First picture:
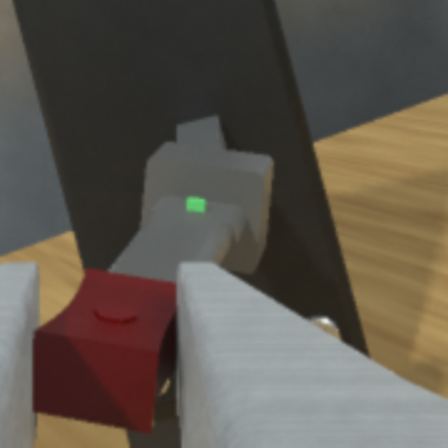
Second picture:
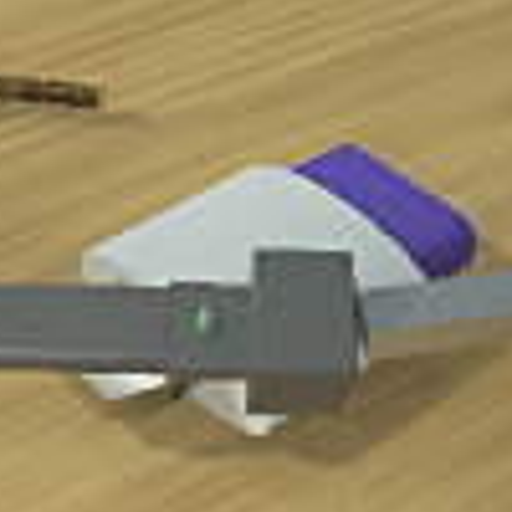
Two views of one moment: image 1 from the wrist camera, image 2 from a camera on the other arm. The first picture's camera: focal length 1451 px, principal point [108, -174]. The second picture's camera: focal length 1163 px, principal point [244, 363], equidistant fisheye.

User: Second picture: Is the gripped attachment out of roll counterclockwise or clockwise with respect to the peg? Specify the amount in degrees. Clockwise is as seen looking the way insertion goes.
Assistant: 20° clockwise
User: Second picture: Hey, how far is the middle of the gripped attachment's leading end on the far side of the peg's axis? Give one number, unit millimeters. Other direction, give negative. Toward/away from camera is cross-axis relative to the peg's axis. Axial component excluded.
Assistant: -1
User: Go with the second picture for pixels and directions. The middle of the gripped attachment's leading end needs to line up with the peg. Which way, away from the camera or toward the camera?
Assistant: away
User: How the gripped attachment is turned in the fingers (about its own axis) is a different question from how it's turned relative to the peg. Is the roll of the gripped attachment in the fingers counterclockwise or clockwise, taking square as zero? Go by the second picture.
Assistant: clockwise
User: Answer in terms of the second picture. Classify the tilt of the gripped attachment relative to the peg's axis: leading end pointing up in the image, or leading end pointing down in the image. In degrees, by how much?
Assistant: 9° down
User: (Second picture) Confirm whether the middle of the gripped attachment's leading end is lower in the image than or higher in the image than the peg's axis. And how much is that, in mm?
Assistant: 1 mm lower
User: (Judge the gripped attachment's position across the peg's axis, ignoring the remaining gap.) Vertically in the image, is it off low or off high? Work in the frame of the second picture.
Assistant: Low
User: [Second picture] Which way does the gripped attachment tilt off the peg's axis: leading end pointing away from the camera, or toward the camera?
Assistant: toward
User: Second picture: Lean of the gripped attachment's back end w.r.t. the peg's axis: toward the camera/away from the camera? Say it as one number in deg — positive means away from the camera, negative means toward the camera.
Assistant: 4
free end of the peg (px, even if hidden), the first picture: [204, 194]
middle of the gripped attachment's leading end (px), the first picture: [213, 195]
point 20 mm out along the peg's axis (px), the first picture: [206, 234]
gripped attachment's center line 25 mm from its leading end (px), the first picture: [183, 242]
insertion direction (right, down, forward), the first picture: [0.05, 0.01, 1.00]
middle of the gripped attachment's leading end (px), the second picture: [348, 335]
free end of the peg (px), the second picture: [360, 325]
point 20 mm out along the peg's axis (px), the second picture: [188, 347]
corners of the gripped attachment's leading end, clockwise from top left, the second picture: [353, 247], [359, 373], [342, 419], [338, 301]
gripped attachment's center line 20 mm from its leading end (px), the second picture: [172, 330]
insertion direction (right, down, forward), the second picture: [0.98, -0.13, 0.13]
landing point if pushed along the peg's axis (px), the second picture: [363, 333]
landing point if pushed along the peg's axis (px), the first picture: [213, 192]
